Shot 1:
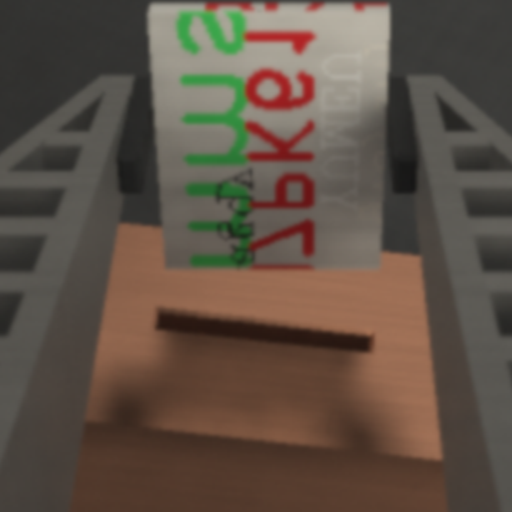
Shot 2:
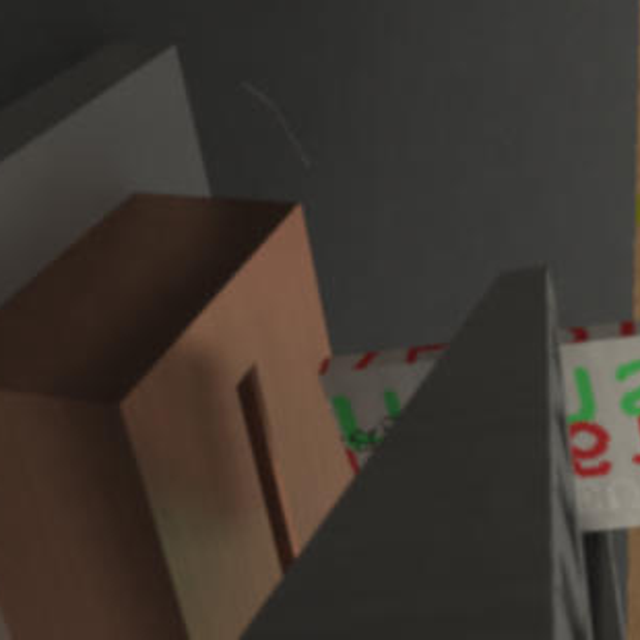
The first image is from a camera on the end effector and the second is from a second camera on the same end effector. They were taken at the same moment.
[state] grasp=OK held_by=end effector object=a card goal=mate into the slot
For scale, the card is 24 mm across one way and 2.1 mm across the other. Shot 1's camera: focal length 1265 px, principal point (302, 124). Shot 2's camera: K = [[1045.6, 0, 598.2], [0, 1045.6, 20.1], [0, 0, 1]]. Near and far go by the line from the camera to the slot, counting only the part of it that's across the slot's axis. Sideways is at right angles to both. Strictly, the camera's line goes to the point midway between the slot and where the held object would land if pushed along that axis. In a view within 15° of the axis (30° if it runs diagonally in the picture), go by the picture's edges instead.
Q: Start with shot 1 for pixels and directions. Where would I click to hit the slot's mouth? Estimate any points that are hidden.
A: (263, 330)
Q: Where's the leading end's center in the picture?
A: (272, 265)
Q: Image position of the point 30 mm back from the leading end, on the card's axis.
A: (269, 25)
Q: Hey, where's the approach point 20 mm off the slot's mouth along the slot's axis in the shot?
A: (276, 206)
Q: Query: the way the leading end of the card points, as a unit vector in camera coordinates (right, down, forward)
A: [0.00, 0.87, 0.50]
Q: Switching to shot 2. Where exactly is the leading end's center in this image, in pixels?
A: (352, 459)
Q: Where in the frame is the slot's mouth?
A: (270, 479)
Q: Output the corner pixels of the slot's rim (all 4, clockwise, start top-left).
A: (253, 367), (299, 561), (286, 583), (238, 386)
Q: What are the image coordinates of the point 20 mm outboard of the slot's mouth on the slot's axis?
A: (466, 504)
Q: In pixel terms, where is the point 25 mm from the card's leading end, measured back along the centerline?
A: (603, 431)
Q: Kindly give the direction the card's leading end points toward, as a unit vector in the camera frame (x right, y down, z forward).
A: [-0.99, 0.14, 0.09]
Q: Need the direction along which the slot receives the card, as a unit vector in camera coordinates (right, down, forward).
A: [-0.97, -0.02, 0.23]
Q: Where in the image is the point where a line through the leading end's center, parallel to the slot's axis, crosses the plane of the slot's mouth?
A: (290, 451)
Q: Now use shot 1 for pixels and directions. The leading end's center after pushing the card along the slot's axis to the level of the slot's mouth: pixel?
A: (268, 305)
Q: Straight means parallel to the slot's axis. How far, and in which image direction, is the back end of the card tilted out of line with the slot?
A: 5° to the left
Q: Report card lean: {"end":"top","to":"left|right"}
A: {"end":"top","to":"left"}
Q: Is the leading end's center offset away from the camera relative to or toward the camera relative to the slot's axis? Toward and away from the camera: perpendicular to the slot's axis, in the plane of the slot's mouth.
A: away
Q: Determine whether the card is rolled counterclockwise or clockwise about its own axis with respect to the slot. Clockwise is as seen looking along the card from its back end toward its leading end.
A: counterclockwise
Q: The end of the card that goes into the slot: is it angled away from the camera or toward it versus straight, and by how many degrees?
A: Toward the camera, 11°
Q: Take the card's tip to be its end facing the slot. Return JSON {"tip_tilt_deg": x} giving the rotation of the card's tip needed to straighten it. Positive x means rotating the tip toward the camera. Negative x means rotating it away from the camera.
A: {"tip_tilt_deg": -11}
